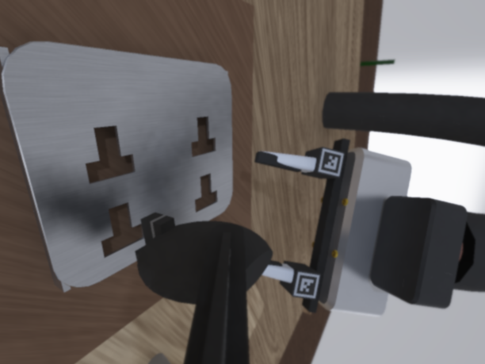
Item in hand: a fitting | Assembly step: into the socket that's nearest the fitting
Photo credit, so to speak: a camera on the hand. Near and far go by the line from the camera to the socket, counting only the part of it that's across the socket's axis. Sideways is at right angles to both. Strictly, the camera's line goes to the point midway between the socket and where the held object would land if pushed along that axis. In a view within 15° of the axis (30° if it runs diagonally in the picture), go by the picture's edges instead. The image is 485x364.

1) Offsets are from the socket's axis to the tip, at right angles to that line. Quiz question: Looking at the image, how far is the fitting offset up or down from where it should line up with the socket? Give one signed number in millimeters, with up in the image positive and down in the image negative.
+2.1 mm

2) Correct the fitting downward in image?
Yes

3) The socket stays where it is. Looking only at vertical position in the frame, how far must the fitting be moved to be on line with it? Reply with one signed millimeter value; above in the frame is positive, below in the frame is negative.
-2.1 mm

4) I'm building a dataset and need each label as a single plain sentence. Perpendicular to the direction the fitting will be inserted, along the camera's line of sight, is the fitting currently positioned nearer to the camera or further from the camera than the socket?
It is positioned further from the camera.
